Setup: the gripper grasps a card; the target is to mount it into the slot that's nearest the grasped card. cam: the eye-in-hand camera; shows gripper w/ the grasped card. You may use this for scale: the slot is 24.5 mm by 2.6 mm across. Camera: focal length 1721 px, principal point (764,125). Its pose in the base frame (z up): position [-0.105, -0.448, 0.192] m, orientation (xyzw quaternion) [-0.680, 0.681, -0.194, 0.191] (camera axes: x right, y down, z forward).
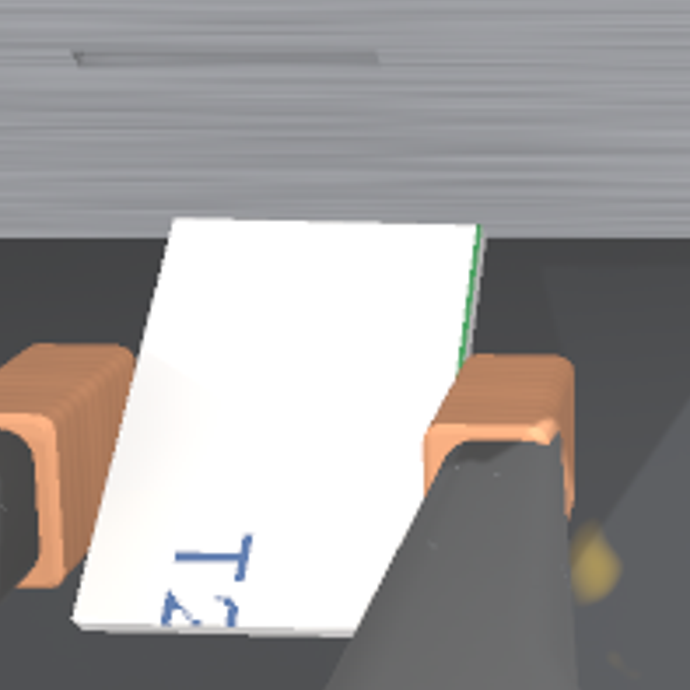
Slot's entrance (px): (226,59)
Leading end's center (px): (331,226)
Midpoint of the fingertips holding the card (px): (302,426)
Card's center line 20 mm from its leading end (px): (285,465)
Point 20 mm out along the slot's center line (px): (183,282)
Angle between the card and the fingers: 44°
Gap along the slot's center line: 13.6 mm
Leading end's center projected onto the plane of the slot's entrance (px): (352,81)
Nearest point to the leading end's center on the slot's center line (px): (198,207)
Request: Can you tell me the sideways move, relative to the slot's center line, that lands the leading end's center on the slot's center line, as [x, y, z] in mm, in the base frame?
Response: [0.0, 9.5, 3.2]
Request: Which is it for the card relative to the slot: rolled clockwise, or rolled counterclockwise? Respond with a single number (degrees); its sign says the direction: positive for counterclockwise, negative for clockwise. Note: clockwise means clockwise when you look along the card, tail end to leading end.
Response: 0
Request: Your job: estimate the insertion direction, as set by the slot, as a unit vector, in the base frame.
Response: [1.00, 0.00, 0.00]
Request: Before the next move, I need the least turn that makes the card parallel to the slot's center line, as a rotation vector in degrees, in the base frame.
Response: [0, -3, 1]
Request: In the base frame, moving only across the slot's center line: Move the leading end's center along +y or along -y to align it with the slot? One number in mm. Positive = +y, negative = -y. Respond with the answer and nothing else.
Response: 9.5
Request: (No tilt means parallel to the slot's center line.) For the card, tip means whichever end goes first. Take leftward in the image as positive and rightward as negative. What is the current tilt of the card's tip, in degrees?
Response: -2°
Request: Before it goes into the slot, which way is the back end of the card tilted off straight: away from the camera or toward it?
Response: The back end is tilted 3° toward the camera.
